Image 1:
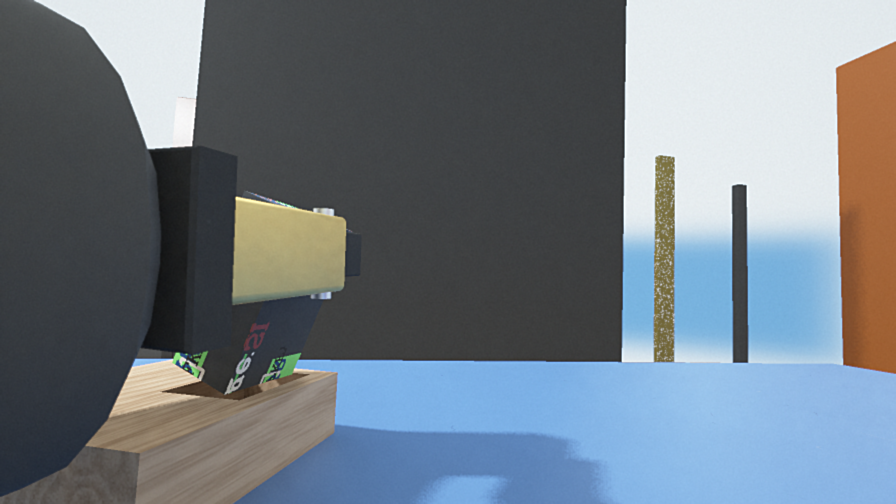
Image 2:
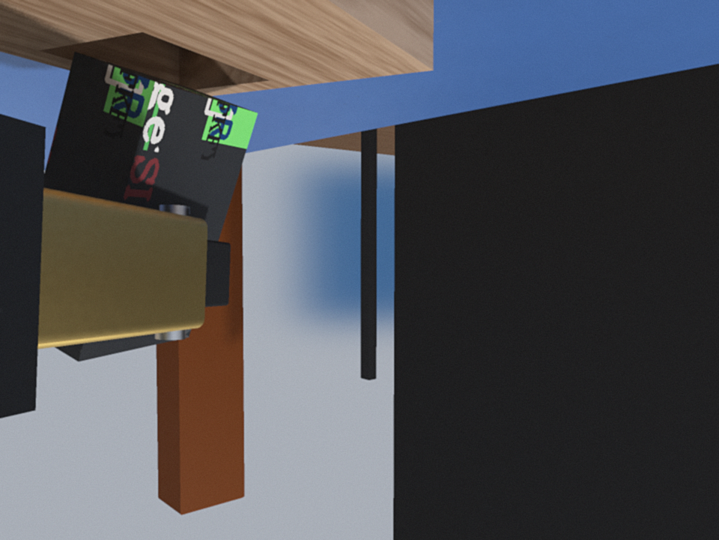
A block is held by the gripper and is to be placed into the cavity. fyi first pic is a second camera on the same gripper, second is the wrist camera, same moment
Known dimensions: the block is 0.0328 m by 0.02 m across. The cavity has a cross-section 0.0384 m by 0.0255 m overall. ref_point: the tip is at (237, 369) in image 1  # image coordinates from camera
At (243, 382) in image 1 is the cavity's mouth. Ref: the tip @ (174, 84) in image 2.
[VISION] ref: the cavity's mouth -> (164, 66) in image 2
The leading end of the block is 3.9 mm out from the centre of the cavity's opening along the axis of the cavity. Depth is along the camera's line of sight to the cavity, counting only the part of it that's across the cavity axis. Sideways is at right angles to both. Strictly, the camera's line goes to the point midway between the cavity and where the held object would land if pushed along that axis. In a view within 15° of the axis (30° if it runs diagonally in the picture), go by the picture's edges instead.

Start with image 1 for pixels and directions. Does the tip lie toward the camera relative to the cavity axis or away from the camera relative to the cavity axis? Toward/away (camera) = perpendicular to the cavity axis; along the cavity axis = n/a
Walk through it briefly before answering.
Image 1: tip at (237, 369), cavity at (243, 382)
Image 2: tip at (174, 84), cavity at (164, 66)
Let g be the gap along the axis, d the offset away from image 1's camera, and s the offset to the right in image 1
s ≈ -2.0 mm
In image 1 it looks 4.1 mm out along the axis: 0.98 g + 0.2 d = 4.1
In image 2 it looks 1.9 mm across the axis (right is positive): 0.98 d - 0.21 s = 1.9
Solving: g = 3.9 mm, d = 1.5 mm
Final answer: away
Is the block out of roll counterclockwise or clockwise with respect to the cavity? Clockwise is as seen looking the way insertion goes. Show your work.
Across its tip, its midline runs from (213, 355) to (262, 383)
Matched to the cavity, that would run from (212, 355) to (262, 383)
So it's rolled about 2° clockwise
Final answer: clockwise
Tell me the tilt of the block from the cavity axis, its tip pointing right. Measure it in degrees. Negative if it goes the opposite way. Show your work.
Tip at (237, 369)
20 mm back along its center line: (261, 311)
If it were straight, that would be at (242, 306)
The difference has a component of 19.6 px right
At about 3.39 px/mm, that's 19.6 / 3.39 = 5.8 mm
Its back end leans asin(5.8 / 20) = 17° that way, so its tip points left
Final answer: -17
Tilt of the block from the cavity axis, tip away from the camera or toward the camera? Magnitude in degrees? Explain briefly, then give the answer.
If it were straight, the block would be seen about 80° from end-on
It's seen about 68° from end-on
Its back end leans 80 - 68 = 12° toward the camera, so its tip points away from the camera
Final answer: away, 12 degrees
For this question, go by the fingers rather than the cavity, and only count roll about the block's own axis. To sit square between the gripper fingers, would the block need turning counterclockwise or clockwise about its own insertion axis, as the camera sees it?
Clockwise
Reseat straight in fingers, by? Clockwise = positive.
+5°
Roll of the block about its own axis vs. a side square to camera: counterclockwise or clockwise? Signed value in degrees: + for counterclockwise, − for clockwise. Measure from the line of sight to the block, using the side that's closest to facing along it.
-33
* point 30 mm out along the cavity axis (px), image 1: (250, 287)
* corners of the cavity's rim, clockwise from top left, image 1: (159, 391), (246, 368), (310, 374), (239, 400)
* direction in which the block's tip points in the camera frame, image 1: [-0.39, 0.92, 0.01]
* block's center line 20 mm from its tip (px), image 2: (147, 179)
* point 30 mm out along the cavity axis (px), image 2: (166, 215)
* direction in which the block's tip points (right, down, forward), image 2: [0.33, -0.92, -0.20]
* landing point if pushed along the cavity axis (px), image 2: (173, 65)
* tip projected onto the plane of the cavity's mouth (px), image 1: (236, 381)
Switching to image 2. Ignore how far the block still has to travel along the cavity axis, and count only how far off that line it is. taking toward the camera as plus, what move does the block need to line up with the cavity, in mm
-1.6 mm
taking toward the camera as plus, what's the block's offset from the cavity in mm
+1.6 mm
